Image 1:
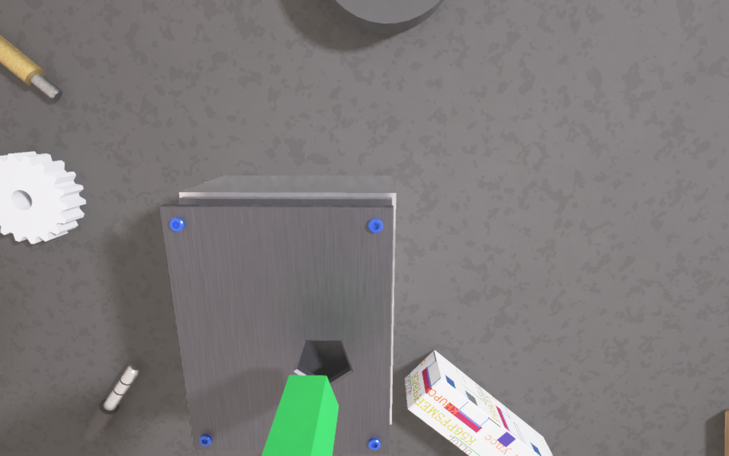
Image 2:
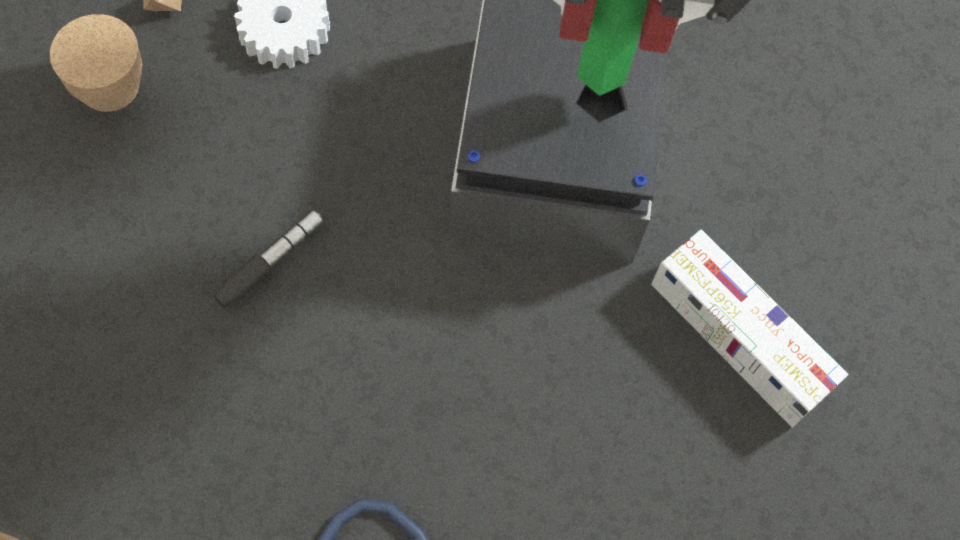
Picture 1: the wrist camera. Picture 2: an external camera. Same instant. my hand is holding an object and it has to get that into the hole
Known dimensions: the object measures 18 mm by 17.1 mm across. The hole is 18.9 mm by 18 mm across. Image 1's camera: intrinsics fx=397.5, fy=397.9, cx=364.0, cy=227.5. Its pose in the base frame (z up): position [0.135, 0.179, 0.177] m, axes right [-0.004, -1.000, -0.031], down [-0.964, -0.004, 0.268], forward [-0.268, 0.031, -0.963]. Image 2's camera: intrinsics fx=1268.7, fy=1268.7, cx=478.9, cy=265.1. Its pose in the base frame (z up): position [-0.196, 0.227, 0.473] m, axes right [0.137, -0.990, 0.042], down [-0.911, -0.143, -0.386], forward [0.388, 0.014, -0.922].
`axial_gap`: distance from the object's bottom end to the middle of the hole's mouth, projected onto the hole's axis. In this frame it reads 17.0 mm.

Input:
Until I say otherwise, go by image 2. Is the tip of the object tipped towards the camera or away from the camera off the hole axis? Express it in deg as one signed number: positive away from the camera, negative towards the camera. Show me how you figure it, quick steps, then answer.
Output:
If it were straight, the object would be seen about 32° from end-on
It's seen about 32° from end-on
Its tail end leans 32 - 32 = 0°
Answer: 0
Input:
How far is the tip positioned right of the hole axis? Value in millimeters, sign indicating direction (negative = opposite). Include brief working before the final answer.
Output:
Tip at [602, 73], hole at [601, 97]
Gap along the axis ≈ 17.0 mm
Pushed straight in, it lands at [596, 97]
Its miss has a component of 5.6 px left
Scale that way ≈ 2.66 px/mm
Offset = 5.6 / 2.66 = 2.1 mm
Answer: -2.1
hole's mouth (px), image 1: [323, 363]
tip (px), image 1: [308, 397]
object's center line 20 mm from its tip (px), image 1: [295, 450]
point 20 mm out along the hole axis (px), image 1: [314, 403]
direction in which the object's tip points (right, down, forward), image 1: [0.03, -0.27, 0.96]
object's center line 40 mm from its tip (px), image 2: [617, 10]
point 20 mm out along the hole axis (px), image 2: [608, 69]
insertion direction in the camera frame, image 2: [-0.04, 0.39, 0.92]
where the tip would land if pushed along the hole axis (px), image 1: [317, 363]
